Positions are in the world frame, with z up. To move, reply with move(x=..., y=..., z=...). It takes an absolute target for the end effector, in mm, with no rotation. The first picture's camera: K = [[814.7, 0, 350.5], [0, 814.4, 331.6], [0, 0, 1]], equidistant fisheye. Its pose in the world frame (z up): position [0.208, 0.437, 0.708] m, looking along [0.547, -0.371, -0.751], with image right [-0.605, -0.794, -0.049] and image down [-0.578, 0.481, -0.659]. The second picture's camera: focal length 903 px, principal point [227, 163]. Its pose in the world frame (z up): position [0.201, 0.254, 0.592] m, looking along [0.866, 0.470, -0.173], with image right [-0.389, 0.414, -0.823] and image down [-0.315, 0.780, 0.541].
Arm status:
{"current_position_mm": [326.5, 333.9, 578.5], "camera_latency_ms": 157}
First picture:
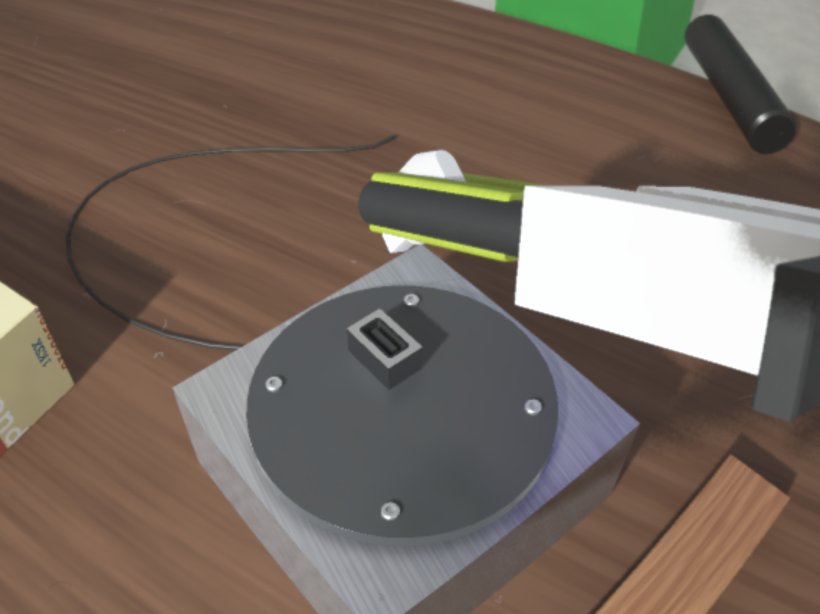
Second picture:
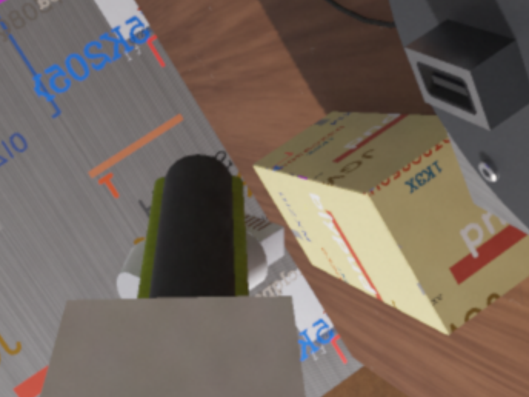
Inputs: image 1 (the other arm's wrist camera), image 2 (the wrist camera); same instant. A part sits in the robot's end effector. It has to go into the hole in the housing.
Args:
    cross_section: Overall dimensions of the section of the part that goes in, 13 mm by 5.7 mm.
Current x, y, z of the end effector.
[326.5, 333.9, 578.5]

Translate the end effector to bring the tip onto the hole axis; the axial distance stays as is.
move(x=329.9, y=333.8, z=578.5)

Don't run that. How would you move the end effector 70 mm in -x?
move(x=256.5, y=333.9, z=578.5)
